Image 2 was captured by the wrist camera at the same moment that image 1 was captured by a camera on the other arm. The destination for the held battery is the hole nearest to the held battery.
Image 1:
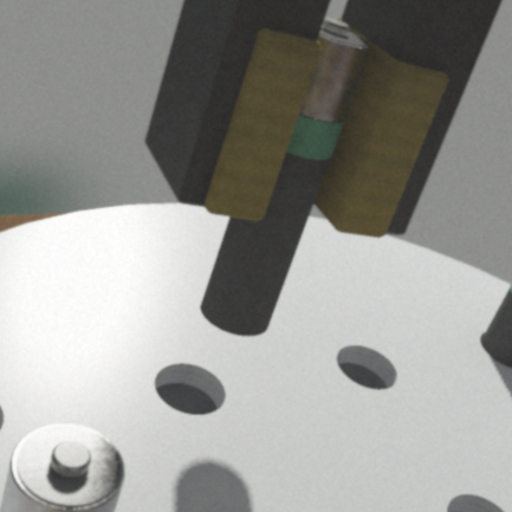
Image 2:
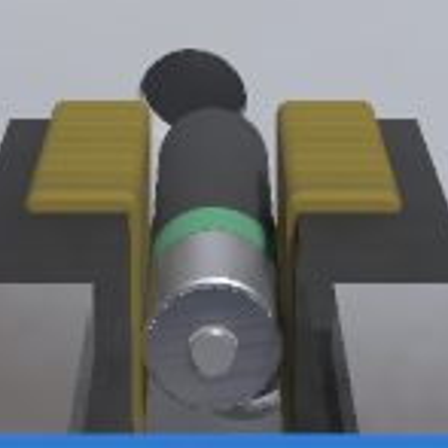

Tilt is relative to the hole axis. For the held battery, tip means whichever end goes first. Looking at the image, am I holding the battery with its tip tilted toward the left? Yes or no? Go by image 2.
Yes

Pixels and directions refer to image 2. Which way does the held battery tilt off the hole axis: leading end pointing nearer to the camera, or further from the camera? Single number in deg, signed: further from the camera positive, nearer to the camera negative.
+8
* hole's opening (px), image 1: (190, 388)
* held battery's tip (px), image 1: (233, 318)
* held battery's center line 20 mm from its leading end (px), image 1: (275, 197)
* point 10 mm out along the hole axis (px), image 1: (206, 339)
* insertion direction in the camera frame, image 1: [-0.30, 0.81, 0.51]
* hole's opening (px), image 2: (192, 99)
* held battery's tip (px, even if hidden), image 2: (213, 159)
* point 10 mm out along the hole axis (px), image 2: (185, 140)
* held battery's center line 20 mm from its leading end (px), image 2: (213, 232)
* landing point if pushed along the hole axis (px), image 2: (221, 100)
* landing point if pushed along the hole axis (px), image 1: (208, 388)

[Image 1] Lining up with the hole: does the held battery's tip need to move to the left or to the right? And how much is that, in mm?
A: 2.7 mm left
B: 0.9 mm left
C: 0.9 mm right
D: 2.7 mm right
A

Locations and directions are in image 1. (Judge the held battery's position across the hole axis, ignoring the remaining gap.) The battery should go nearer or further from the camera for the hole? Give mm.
Nearer, 1.4 mm.

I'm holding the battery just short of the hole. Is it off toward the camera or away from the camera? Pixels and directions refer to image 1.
It's off away from the camera.
